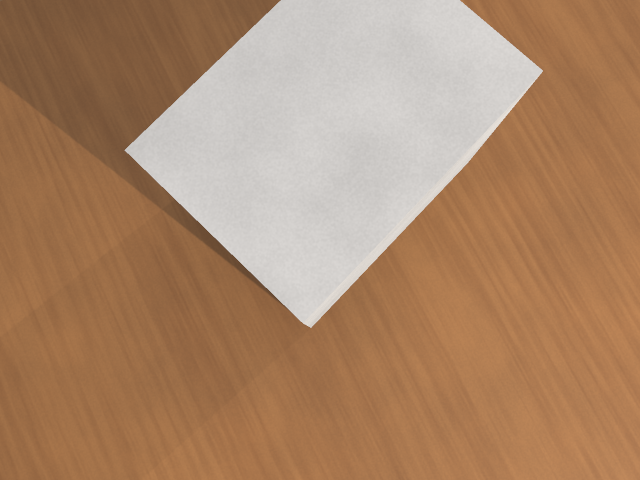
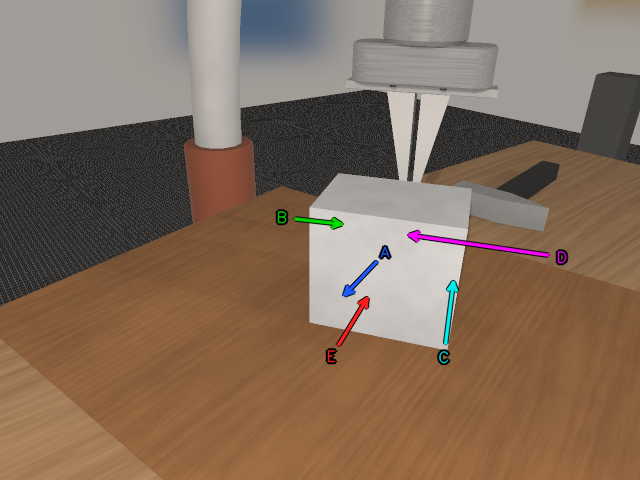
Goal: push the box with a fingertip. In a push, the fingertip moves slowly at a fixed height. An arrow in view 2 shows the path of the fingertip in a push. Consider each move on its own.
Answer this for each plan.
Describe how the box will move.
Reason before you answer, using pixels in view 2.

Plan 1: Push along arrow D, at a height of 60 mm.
Center of mass: (389, 256)
Path: (547, 255) to (409, 235)
The line of the push goes through the center of mass.
That leaves almost no lever to turn it.
Answer: It slides along with almost no turn.

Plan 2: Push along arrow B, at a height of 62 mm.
Center of mass: (389, 256)
Path: (295, 219) to (341, 224)
The line of the push goes through the center of mass.
That leaves almost no lever to turn it.
Answer: It slides along with almost no turn.
